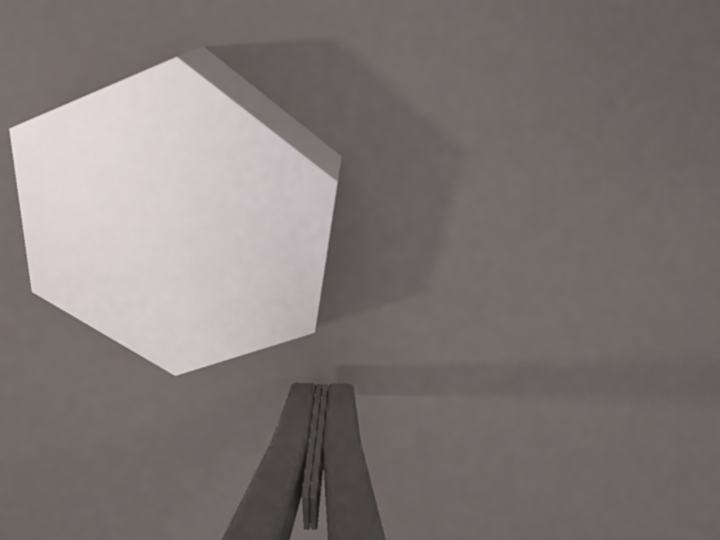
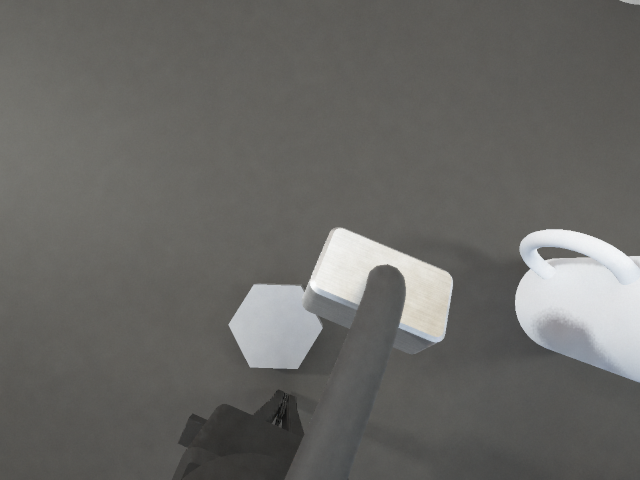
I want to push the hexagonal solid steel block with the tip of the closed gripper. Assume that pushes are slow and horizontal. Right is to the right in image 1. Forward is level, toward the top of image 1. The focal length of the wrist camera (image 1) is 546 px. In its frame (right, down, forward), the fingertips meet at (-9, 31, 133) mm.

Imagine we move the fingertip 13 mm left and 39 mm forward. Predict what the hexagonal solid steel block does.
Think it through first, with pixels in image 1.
The push goes from (322, 398) to (253, 255).
In image 1, it goes mostly up.
The center of mass is at (188, 223).
The push's line passes right of the center of mass.
Pushing up, right of the center of mass, turns it counterclockwise.
Answer: It slides, and turns counterclockwise by about 5° (seen from above).

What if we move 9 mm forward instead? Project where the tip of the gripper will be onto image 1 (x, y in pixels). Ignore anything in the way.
(321, 369)

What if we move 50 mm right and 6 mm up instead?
(536, 417)

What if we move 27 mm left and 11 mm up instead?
(198, 431)
